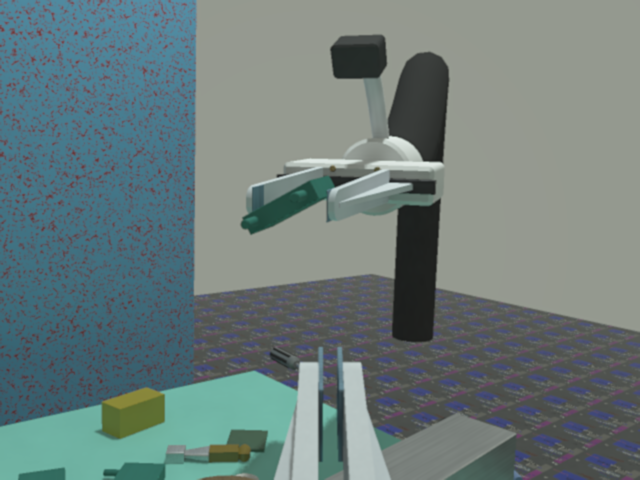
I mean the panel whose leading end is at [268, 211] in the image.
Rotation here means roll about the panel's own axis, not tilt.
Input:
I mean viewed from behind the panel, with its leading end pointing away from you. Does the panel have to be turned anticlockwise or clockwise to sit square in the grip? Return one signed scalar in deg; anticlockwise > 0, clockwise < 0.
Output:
29
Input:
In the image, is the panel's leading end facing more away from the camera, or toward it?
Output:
toward
